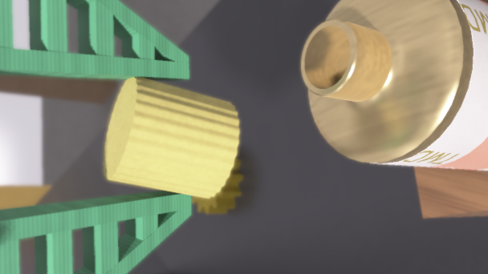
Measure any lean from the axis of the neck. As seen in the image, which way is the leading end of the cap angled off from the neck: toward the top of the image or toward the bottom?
bottom
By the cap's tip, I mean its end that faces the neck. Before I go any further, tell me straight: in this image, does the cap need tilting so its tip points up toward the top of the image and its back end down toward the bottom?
Yes
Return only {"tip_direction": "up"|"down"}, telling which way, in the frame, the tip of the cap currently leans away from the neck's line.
{"tip_direction": "down"}
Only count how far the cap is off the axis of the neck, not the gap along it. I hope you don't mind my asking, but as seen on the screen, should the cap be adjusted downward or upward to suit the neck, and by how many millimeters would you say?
Upward, 19.9 mm
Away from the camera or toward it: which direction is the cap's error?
Away from the camera.
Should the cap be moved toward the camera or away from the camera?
toward the camera
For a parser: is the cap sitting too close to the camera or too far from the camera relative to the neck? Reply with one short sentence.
It is too far from the camera.
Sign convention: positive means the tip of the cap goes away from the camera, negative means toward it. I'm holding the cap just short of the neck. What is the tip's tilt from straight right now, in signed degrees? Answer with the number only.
-9
